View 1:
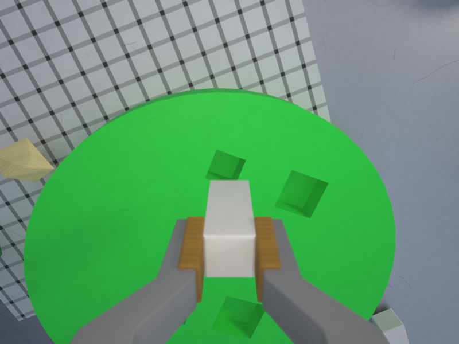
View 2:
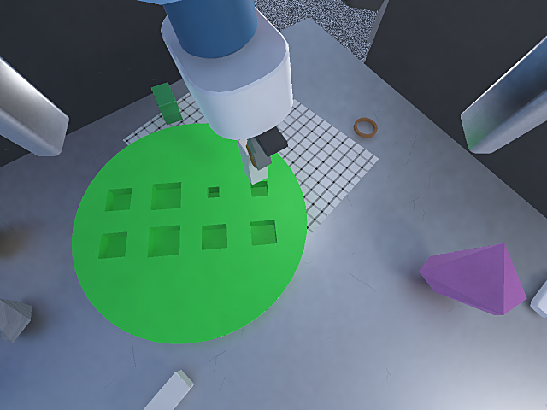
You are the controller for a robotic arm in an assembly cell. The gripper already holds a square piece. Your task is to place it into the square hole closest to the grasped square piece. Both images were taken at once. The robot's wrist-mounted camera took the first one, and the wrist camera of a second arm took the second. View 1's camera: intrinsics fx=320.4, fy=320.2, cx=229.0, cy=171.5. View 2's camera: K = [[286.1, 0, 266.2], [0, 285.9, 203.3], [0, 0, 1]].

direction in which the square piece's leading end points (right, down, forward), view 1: [0.00, -0.38, 0.92]
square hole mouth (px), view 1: [225, 169]
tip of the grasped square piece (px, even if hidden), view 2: [256, 174]

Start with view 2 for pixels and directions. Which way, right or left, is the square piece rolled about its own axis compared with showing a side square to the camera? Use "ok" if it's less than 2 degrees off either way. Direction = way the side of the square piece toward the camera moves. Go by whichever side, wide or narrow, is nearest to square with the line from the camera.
right
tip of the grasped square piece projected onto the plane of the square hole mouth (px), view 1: [223, 173]
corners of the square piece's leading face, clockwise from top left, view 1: [212, 181], [246, 181], [246, 211], [212, 211]
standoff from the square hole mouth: 33 mm
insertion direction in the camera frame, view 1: [-0.11, -0.35, 0.93]
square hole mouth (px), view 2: [259, 188]
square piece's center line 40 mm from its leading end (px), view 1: [229, 242]
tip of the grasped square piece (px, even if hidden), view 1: [229, 196]

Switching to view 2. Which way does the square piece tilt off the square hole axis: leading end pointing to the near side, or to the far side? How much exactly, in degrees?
near side, 5 degrees
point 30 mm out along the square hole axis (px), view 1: [231, 188]
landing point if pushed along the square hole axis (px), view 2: [256, 188]

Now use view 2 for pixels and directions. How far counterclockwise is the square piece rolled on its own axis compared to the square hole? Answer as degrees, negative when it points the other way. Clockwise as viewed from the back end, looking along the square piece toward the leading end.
22

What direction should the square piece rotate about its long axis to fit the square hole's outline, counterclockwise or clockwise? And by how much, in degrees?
clockwise, 22 degrees
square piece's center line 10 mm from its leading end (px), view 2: [255, 169]
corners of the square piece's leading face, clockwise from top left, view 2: [245, 172], [260, 165], [267, 177], [252, 184]
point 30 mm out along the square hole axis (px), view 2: [259, 176]
